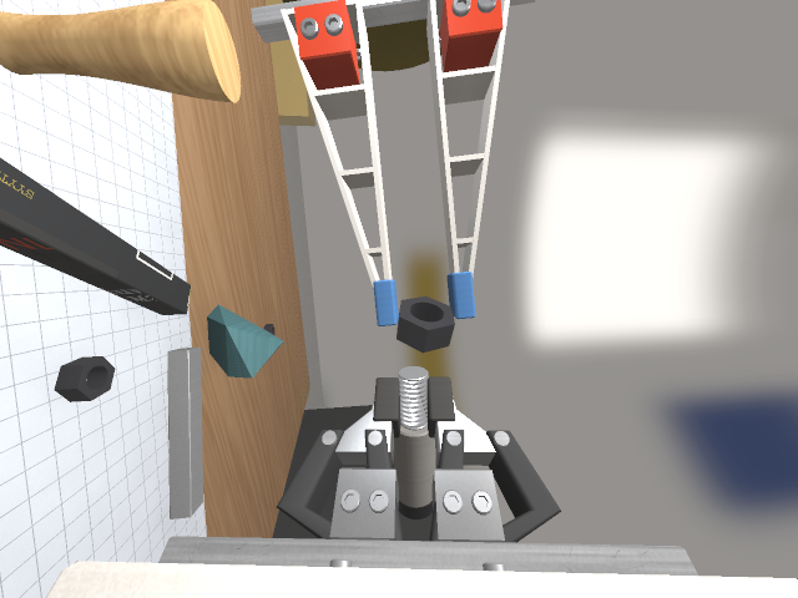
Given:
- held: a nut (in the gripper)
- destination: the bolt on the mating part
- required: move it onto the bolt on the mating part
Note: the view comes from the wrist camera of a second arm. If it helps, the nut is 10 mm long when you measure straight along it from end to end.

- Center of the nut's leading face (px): (422, 333)
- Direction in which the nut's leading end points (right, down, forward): [-0.12, 0.85, 0.51]
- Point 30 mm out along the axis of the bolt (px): (411, 295)
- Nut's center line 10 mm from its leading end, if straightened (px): (422, 308)

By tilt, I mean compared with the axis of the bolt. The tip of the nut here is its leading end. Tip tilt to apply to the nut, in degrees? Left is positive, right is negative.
-10°
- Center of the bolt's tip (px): (413, 372)
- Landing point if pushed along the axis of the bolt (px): (422, 370)

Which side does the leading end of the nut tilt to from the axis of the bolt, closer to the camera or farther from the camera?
Farther

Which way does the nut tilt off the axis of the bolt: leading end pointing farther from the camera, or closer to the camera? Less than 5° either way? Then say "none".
Farther
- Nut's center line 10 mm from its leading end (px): (426, 312)

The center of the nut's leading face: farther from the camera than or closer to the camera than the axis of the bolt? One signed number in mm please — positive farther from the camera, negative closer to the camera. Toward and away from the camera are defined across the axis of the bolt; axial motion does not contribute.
1.9

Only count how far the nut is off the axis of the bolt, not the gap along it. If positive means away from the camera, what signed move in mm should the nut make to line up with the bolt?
-1.9 mm
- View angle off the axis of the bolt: 64°
